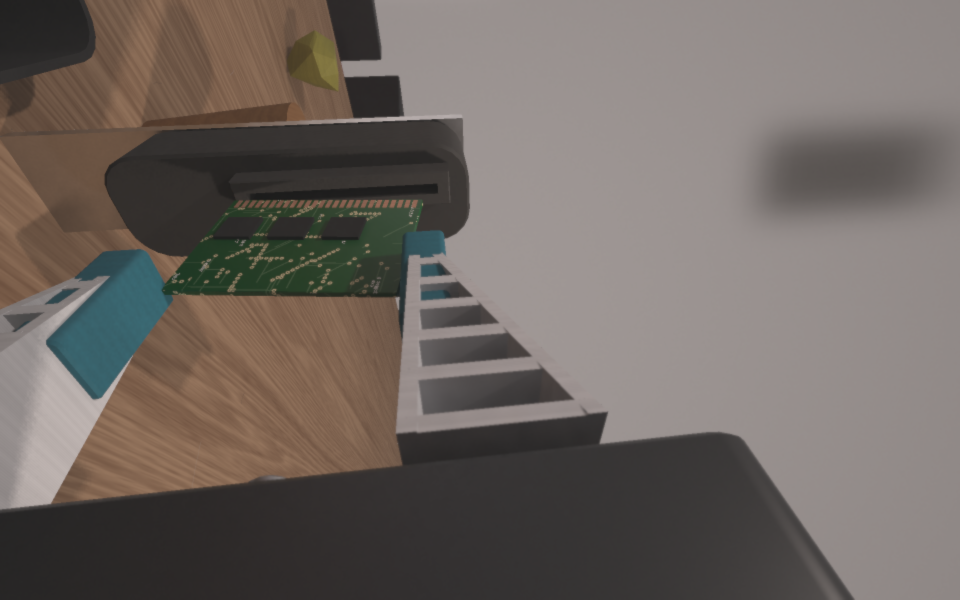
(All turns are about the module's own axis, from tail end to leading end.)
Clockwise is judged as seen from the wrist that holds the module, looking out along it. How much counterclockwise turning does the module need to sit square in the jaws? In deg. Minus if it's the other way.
-3

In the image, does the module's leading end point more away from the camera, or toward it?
Away
